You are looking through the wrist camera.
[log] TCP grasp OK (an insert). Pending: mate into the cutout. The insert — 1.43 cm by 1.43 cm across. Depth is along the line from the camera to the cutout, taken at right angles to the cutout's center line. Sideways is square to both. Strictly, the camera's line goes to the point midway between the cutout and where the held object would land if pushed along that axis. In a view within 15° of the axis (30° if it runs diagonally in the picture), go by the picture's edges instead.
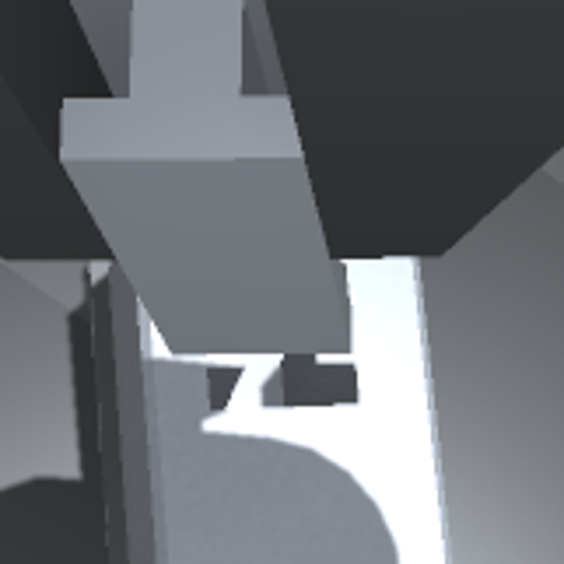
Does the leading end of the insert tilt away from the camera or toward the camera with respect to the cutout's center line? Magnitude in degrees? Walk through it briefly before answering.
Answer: Leading end at (263, 268)
30 mm back along its center line: (211, 118)
If it were straight, that would be at (330, 116)
The difference has a component of 48.7 px toward the camera
At about 14.04 px/mm, that's 48.7 / 14.04 = 3.5 mm
Its rear end leans asin(3.5 / 30) = 7° that way, so its leading end points away from the camera
Answer: away, 7°

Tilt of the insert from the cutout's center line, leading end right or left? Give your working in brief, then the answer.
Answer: Leading end at (263, 268)
30 mm back along its center line: (211, 118)
If it were straight, that would be at (330, 116)
The difference has a component of 106.2 px left
At about 15.66 px/mm, that's 106.2 / 15.66 = 6.8 mm
Its rear end leans asin(6.8 / 30) = 13° that way, so its leading end points right
Answer: right

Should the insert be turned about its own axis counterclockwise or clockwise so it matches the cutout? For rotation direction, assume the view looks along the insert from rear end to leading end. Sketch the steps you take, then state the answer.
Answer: Across its leading end, its midline runs from (174, 269) to (352, 268)
Matched to the cutout, that would run from (174, 278) to (351, 259)
So it's rolled about 6° clockwise
Answer: counterclockwise

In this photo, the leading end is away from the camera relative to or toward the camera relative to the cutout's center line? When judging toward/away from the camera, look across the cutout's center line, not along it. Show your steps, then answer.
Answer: Leading end at (263, 268), cutout at (279, 335)
Gap along the axis ≈ 32.7 mm
Pushed straight in, it lands at (213, 380)
Its miss has a component of 69.2 px toward the camera
Scale that way ≈ 9.71 px/mm
Offset = 69.2 / 9.71 = 7.1 mm
Answer: toward
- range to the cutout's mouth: 18.3 cm
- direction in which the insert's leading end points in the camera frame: [0.00, 0.23, 0.97]
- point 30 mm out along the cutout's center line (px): (335, 228)
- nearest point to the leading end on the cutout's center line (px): (341, 216)
